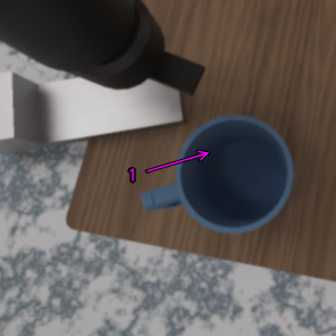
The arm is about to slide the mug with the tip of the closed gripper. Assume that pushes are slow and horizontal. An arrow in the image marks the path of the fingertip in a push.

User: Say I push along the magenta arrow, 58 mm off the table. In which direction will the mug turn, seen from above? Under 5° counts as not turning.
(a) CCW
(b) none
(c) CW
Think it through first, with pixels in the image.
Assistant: The push goes from (146, 171) to (207, 153).
In the image, it goes mostly right.
The center of mass is at (234, 179).
The push's line passes above the center of mass.
Pushing right, above the center of mass, turns it clockwise.
Answer: c
